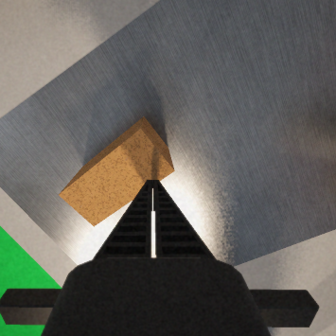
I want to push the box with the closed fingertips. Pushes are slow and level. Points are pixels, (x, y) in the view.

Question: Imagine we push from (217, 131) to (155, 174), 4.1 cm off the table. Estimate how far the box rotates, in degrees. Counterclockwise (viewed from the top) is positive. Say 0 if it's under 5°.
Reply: -15
